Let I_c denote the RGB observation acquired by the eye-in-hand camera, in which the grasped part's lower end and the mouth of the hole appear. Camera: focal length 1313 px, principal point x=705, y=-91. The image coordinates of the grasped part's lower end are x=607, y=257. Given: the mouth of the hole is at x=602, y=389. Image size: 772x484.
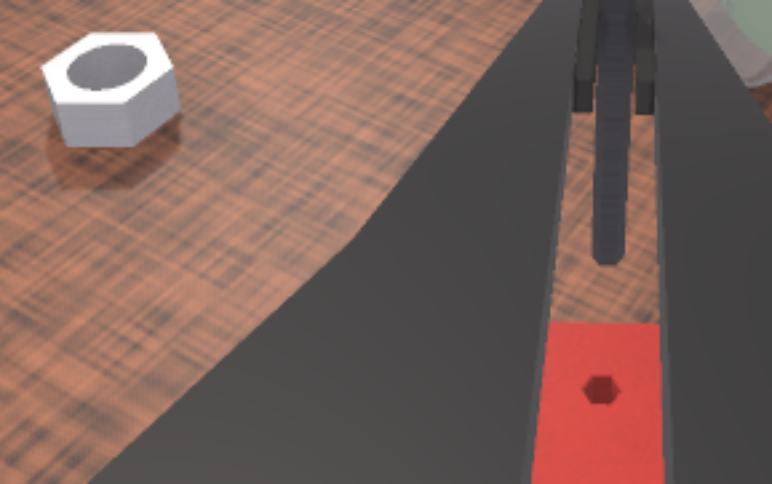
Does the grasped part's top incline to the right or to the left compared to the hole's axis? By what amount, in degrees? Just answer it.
left, 0.1°
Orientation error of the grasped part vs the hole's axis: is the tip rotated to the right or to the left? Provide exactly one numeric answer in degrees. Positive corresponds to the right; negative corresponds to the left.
+0.1
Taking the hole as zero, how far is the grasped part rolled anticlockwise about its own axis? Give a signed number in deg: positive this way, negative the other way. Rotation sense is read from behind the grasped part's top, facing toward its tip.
0.0
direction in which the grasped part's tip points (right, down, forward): [-0.07, 0.85, 0.52]
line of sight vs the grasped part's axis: 43.4°
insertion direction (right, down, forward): [-0.07, 0.85, 0.52]
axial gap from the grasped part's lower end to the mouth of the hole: 25.4 mm
